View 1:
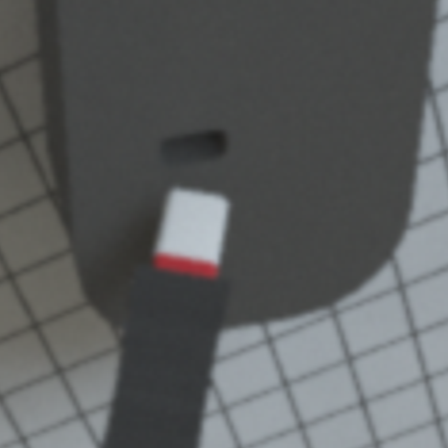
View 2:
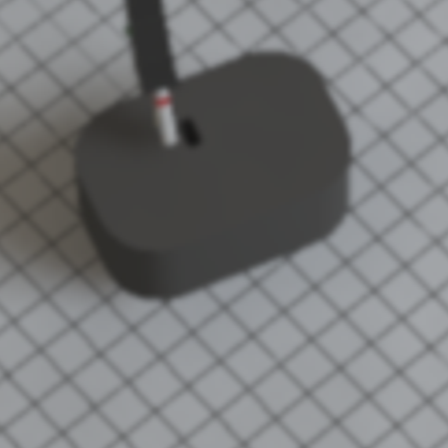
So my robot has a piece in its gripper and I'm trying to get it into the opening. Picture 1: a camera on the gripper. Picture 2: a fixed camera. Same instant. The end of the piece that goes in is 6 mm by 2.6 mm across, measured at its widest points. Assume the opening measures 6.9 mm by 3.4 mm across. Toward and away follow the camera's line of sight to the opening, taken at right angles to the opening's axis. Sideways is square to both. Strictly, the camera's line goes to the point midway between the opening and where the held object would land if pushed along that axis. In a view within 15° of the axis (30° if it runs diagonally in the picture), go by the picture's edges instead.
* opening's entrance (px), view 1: (192, 148)
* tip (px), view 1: (196, 203)
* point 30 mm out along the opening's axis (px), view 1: (260, 348)
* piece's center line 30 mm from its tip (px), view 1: (156, 409)
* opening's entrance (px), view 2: (189, 132)
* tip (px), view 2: (167, 134)
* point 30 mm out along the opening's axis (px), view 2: (186, 51)
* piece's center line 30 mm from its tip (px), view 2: (146, 18)
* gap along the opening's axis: 2.4 mm
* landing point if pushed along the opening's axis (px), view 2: (167, 140)
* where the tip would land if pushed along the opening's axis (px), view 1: (191, 189)
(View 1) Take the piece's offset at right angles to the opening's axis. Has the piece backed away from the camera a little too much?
Yes
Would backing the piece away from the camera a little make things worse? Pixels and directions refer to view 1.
Yes
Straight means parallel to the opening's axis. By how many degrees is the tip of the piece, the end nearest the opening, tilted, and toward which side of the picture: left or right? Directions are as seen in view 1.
17° to the right
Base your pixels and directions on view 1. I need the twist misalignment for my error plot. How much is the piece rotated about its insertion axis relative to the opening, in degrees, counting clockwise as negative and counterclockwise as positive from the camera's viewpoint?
-11°
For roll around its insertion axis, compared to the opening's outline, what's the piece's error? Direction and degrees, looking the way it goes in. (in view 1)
Clockwise 11°
